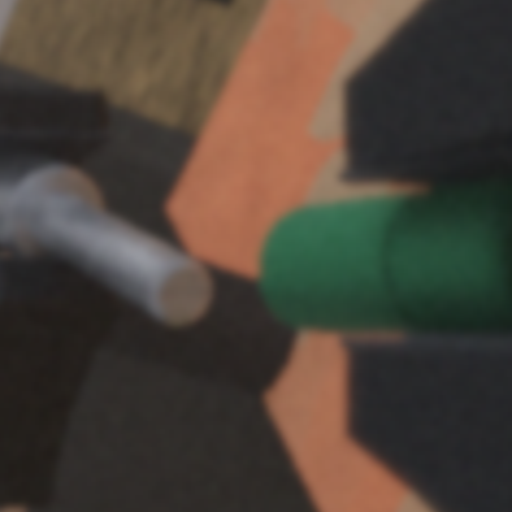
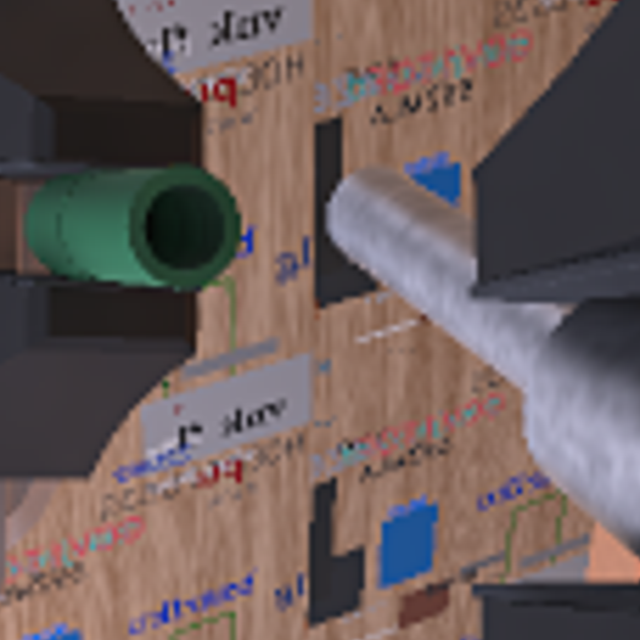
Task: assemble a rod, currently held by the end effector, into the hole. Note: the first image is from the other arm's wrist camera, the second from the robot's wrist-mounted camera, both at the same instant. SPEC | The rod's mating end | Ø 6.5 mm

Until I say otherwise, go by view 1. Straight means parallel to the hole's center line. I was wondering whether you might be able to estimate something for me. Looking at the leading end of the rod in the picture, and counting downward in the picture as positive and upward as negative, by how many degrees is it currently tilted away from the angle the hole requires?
+15°
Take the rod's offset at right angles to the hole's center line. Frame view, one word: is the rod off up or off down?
down
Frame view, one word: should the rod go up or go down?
up
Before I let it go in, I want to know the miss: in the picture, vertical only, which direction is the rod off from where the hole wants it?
Down
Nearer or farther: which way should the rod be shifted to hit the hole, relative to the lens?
Nearer
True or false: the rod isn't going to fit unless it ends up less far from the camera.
True
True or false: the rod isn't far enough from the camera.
False
